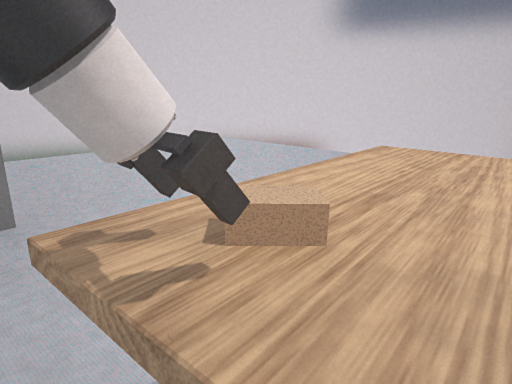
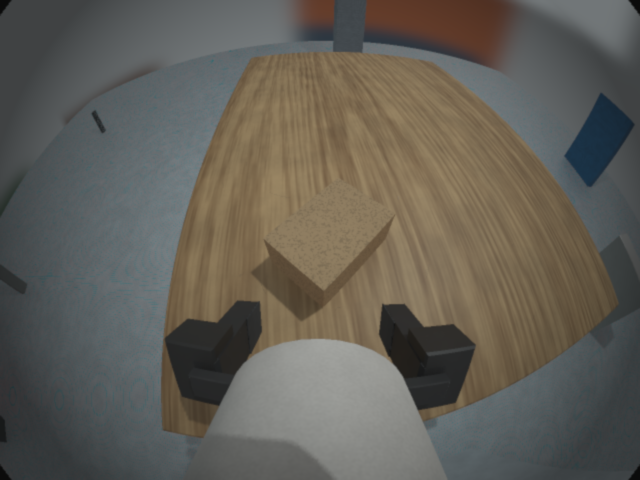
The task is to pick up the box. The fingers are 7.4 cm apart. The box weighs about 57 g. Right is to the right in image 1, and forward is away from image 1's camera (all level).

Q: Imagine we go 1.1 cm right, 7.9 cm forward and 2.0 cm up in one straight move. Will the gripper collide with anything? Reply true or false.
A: false
